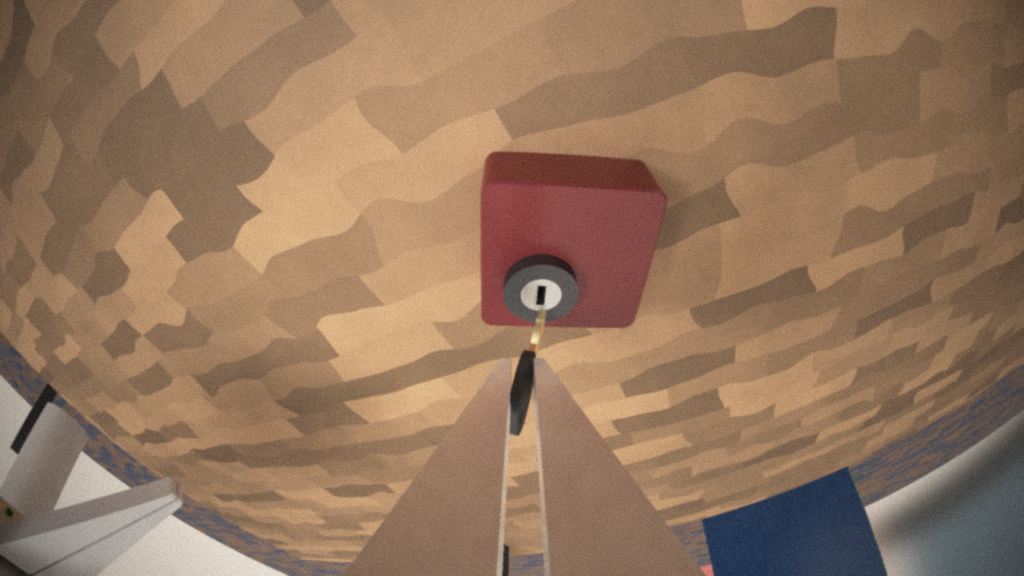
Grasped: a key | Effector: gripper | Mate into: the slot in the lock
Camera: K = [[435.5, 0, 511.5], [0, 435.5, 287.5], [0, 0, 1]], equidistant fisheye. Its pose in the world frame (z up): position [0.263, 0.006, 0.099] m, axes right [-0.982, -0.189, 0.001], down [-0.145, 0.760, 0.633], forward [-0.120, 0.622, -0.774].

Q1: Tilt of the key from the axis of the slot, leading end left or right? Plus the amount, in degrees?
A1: Right, 15°
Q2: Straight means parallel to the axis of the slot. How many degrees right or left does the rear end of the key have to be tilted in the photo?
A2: 15° right.
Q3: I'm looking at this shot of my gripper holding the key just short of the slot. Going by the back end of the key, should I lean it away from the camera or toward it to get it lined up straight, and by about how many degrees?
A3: Toward the camera, 11°
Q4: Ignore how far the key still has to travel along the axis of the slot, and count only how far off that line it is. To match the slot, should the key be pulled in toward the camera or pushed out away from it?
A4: Pulled in
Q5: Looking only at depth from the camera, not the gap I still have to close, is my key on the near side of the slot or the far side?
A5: It's on the far side.
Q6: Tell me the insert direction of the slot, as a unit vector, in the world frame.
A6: [0.00, 0.00, -1.00]
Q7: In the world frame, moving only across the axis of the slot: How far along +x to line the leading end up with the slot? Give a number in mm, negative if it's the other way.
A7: 1.9
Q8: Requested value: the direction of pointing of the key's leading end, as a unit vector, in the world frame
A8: [-0.20, -0.25, -0.95]
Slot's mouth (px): [541, 295]
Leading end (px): [542, 311]
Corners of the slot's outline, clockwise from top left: [537, 285], [546, 285], [544, 305], [535, 304]
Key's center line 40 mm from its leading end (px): [515, 418]
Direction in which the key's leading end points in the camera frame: [0.24, -0.76, 0.60]
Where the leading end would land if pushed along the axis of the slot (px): [542, 308]
